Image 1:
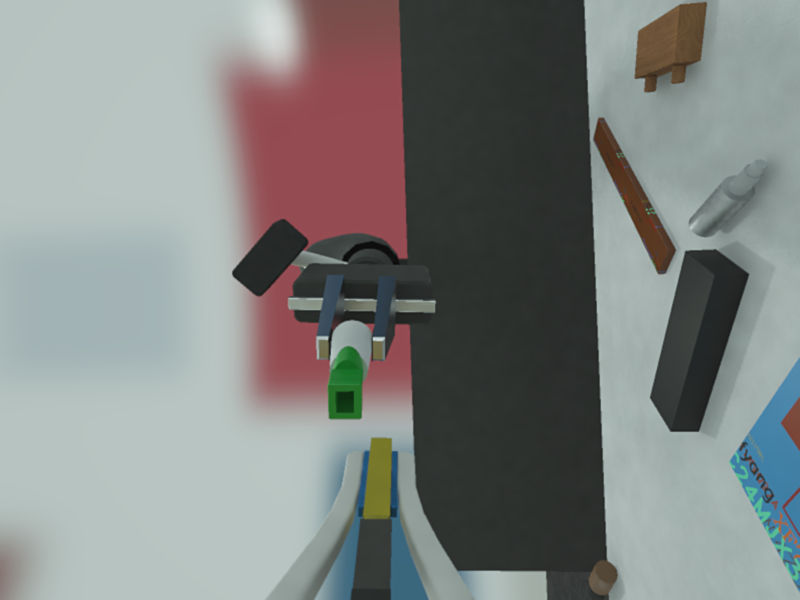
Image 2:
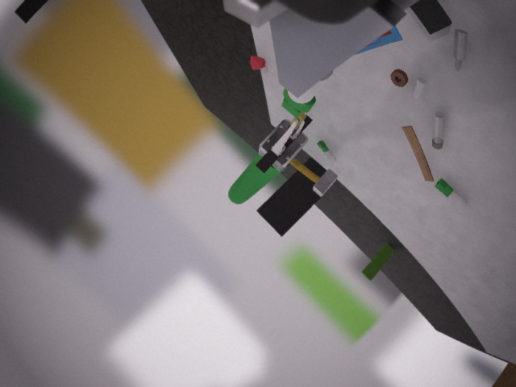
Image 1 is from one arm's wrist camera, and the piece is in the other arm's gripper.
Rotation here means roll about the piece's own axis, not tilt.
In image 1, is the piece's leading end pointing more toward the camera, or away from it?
toward
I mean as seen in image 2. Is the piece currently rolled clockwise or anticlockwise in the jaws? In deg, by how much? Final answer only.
0°
